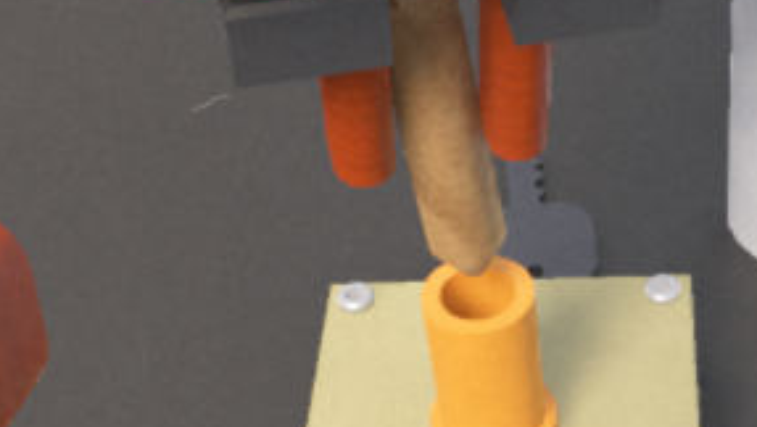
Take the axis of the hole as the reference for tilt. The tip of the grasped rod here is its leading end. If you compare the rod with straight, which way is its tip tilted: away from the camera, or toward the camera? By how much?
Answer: Away from the camera, 3 degrees
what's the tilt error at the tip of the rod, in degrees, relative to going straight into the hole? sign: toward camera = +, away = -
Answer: -3°
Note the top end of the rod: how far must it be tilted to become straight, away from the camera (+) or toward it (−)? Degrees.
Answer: 3°
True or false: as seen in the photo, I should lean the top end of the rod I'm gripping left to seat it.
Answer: False
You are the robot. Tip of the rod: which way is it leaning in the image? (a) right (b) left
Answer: a
